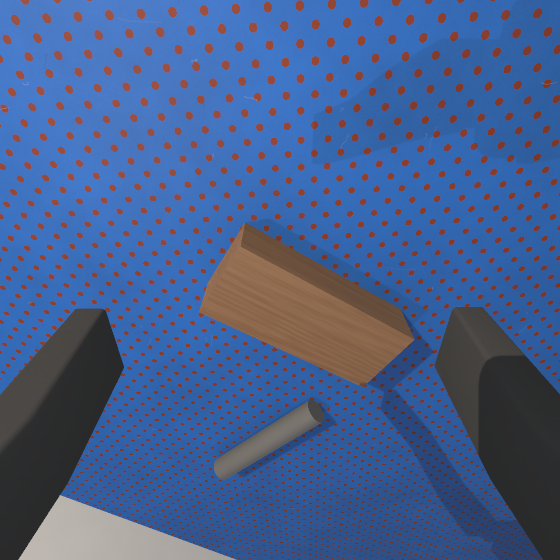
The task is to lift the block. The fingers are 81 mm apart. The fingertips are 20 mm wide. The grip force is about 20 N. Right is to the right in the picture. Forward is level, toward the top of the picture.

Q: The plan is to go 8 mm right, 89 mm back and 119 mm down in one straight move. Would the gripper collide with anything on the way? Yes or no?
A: Yes
